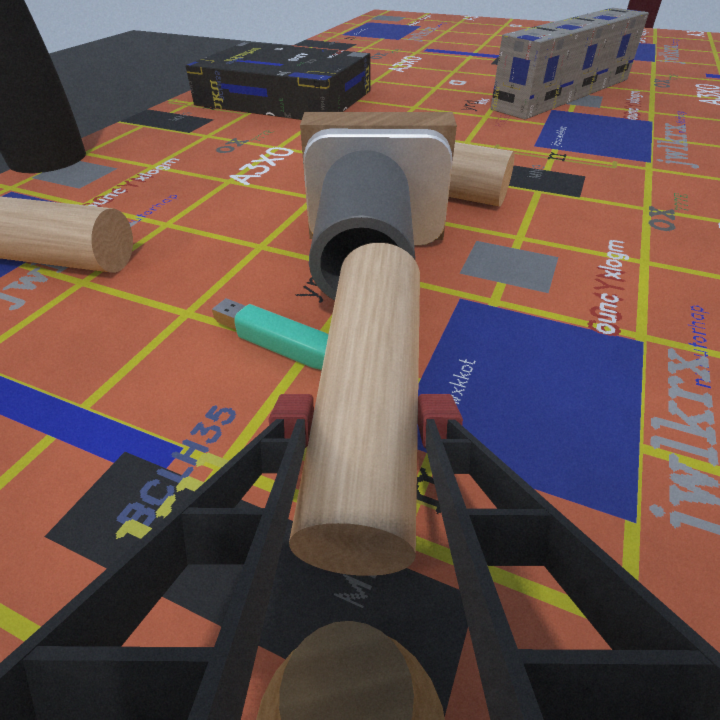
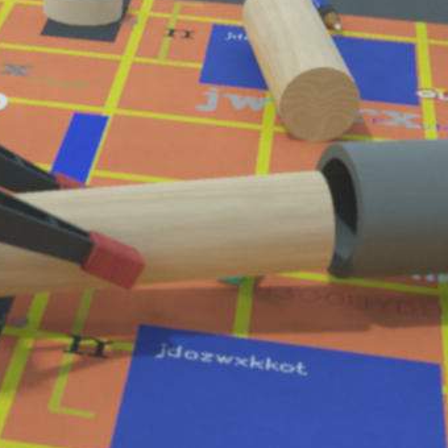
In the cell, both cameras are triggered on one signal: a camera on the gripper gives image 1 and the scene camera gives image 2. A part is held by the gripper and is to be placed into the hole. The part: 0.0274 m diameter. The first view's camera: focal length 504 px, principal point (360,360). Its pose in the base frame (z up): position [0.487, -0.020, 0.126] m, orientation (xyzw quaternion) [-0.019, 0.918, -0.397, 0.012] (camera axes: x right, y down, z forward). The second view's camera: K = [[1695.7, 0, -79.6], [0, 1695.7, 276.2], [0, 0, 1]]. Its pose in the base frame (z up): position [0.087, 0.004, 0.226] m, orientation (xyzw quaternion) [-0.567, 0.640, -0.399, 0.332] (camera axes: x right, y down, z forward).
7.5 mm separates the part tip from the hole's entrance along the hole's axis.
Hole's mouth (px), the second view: (336,211)
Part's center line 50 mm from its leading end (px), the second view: (139,234)
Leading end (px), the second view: (319,220)
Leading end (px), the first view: (380,276)

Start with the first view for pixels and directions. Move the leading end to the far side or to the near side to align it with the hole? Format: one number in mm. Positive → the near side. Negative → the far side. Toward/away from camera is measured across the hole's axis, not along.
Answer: -0.5
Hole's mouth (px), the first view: (361,265)
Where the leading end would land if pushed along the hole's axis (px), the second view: (344,219)
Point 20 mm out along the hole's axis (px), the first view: (360,298)
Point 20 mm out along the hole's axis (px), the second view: (267,213)

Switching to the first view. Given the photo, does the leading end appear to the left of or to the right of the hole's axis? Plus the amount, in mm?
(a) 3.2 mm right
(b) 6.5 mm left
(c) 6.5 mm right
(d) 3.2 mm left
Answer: c

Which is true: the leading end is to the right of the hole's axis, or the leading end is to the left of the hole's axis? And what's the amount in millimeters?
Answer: Right, 6.5 mm
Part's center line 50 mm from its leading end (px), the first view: (368,387)

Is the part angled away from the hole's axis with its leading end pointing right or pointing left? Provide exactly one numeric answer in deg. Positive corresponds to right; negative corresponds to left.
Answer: +3

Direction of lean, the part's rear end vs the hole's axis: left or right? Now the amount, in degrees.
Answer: Left, 3°

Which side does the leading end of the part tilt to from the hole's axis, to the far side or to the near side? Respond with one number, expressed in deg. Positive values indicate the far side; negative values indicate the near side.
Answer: -4
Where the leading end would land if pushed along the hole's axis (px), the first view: (380,264)

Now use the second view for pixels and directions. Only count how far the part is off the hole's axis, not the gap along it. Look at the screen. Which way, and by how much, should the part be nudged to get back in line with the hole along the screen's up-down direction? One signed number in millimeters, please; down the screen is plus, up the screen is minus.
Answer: -2.5 mm
